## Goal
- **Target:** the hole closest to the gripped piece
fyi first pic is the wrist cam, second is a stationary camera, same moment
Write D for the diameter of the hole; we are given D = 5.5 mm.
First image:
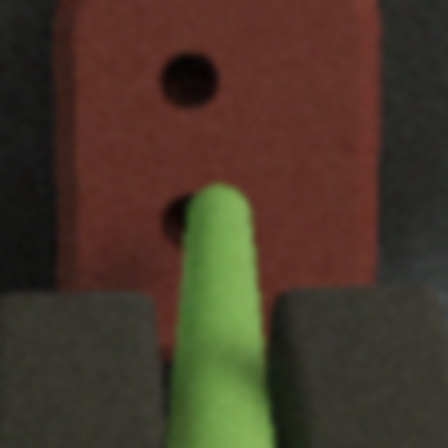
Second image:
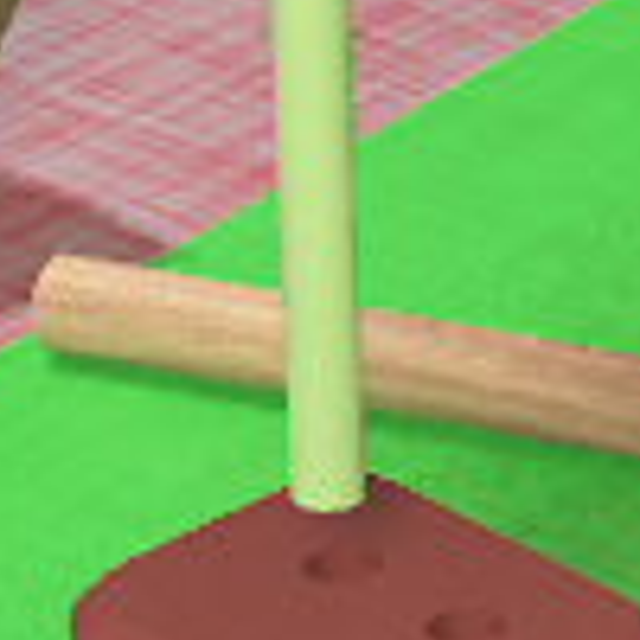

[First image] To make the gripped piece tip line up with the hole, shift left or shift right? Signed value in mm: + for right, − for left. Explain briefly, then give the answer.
Tip at (218, 216), hole at (190, 222)
Gap along the axis ≈ 7.2 mm
Pushed straight in, it lands at (214, 201)
Its miss has a component of 23.9 px right
Scale that way ≈ 10.84 px/mm
Offset = 23.9 / 10.84 = 2.2 mm
Answer: -2.2

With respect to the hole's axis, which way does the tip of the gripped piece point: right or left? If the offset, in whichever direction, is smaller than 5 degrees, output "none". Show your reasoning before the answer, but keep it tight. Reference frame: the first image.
Tip at (218, 216)
50 mm back along its center line: (218, 389)
If it were straight, that would be at (270, 386)
The difference has a component of 51.6 px left
At about 17.99 px/mm, that's 51.6 / 17.99 = 2.9 mm
Its back end leans asin(2.9 / 50) = 3° that way, so its tip points right
Answer: none

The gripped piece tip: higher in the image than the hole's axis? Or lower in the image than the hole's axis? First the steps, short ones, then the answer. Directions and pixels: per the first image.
Tip at (218, 216), hole at (190, 222)
Gap along the axis ≈ 7.2 mm
Pushed straight in, it lands at (214, 201)
Its miss has a component of 21.1 px up in the image
Scale that way ≈ 10.65 px/mm
Offset = 21.1 / 10.65 = 2.0 mm
Answer: higher
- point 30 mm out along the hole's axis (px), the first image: (206, 301)
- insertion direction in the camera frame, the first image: [0.00, -0.19, 0.98]
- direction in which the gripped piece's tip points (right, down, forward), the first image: [0.05, -0.20, 0.98]
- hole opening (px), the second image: (342, 564)
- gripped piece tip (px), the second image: (328, 493)
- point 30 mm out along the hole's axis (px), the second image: (310, 178)
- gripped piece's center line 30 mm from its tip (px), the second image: (313, 93)
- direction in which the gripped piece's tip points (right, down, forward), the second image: [0.03, 0.92, 0.40]
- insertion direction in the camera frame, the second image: [0.07, 0.90, 0.43]
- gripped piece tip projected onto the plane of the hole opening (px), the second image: (336, 585)
